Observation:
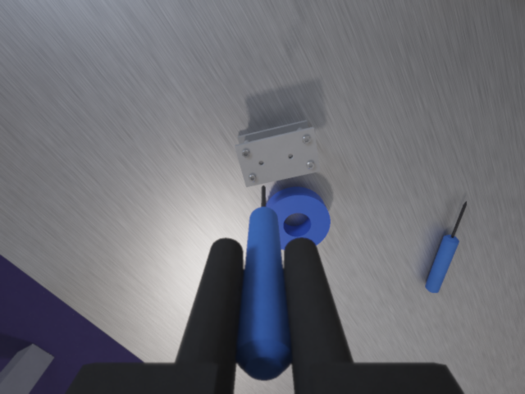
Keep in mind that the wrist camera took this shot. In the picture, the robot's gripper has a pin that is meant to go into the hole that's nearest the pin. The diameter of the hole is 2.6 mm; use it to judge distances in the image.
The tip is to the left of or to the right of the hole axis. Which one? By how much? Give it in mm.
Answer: Right, 0.7 mm

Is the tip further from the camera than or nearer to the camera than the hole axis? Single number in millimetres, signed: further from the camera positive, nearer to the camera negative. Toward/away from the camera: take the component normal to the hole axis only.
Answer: 0.9

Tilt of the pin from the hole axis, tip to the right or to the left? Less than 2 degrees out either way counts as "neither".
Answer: neither

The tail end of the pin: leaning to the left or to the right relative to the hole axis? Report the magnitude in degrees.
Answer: Left, 1 degree

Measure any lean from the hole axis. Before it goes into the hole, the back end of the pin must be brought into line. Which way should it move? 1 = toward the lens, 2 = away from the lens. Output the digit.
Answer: 2

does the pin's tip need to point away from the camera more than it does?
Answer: no

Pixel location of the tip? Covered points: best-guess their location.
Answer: [263, 185]

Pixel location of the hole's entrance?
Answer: [261, 163]

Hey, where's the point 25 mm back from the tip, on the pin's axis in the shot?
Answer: [263, 207]

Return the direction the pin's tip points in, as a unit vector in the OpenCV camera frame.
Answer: [0.00, -0.41, 0.91]

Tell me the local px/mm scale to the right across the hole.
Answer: 1.6

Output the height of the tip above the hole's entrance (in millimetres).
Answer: 32.0 mm

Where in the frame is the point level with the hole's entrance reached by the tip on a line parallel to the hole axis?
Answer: [262, 164]

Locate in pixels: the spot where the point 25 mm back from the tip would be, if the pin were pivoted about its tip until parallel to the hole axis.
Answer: [264, 209]
